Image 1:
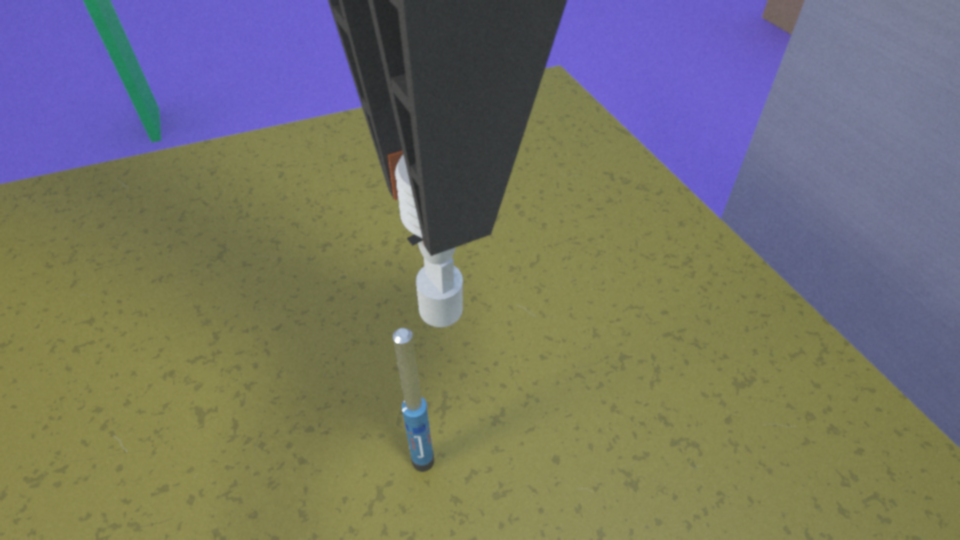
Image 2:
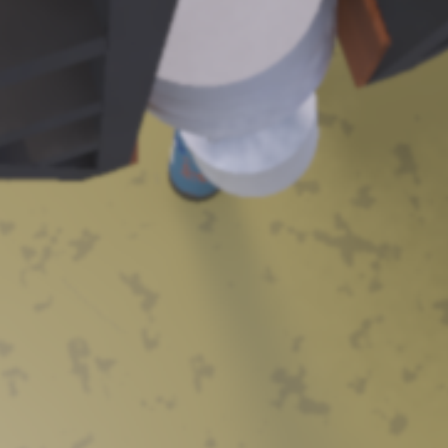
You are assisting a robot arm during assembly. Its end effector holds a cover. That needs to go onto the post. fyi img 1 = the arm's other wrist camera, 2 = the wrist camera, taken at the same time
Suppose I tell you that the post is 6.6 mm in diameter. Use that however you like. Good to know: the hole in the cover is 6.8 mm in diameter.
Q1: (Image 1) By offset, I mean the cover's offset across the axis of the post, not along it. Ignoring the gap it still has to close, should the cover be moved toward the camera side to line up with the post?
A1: Yes
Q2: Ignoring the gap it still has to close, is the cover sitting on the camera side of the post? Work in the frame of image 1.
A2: No
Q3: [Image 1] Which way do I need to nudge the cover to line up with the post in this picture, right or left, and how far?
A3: Left, 13.6 mm
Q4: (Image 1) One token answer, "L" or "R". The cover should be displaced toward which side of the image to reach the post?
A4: L
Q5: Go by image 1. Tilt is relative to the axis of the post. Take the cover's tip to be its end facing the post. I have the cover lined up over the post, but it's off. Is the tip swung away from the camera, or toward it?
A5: Away from the camera.
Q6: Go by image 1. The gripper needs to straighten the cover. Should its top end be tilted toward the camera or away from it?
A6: away
